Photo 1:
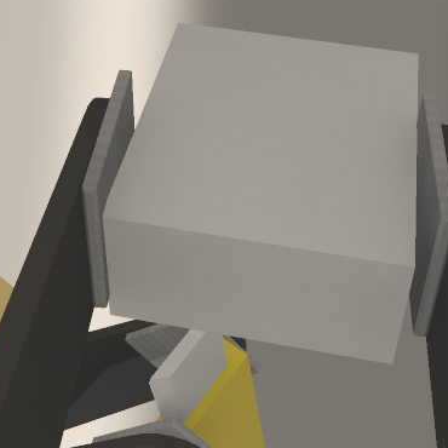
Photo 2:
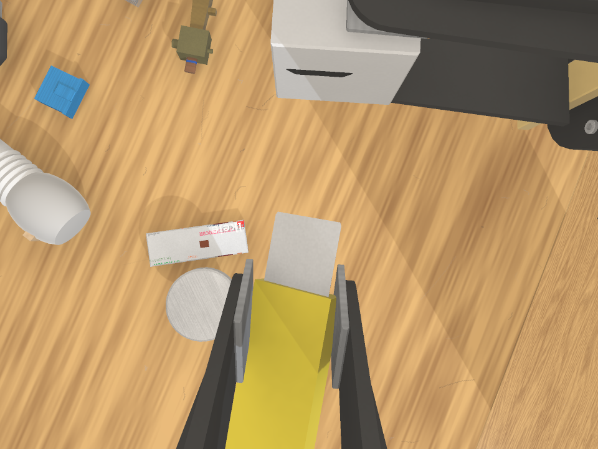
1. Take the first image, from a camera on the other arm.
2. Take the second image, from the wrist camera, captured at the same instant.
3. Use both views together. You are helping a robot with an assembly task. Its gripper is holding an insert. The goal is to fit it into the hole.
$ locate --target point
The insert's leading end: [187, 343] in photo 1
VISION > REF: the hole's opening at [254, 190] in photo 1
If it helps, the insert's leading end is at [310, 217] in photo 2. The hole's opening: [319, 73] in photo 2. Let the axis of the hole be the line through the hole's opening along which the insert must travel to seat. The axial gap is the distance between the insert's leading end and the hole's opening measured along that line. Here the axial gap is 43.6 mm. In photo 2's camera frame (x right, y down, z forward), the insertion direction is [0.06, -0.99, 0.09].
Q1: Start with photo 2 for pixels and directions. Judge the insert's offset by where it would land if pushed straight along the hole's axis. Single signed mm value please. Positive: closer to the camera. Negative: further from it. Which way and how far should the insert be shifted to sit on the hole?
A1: -10.8
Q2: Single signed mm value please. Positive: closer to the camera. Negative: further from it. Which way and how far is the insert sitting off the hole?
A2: 10.8
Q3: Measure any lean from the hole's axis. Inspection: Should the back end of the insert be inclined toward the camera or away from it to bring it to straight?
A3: The back end should be inclined 6° toward the camera.
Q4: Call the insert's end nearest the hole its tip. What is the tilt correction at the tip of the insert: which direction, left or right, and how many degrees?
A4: Left, 7°
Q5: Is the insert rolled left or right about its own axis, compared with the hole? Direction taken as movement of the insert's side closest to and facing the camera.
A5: left
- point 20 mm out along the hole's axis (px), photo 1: [249, 273]
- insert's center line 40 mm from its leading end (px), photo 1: [213, 435]
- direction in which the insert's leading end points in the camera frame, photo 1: [-0.09, -0.75, -0.66]
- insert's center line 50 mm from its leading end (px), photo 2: [276, 406]
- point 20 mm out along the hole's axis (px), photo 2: [315, 140]
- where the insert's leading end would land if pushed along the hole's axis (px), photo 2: [319, 55]
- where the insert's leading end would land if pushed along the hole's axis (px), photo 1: [185, 177]
